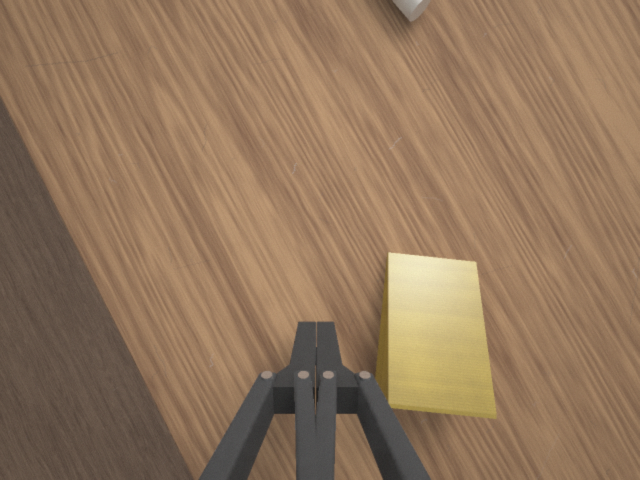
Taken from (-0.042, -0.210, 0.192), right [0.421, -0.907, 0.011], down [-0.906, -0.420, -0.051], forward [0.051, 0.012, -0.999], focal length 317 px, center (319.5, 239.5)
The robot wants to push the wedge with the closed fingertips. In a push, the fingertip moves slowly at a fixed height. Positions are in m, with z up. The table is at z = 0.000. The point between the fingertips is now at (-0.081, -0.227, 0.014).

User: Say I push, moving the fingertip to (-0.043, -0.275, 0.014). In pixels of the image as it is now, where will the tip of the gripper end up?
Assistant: (422, 306)

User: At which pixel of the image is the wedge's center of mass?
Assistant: (430, 343)

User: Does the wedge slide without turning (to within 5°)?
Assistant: No

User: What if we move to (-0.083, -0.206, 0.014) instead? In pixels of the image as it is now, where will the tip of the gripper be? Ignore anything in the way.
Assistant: (280, 319)

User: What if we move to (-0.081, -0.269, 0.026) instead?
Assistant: (389, 372)

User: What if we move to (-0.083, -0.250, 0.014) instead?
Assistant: (350, 353)
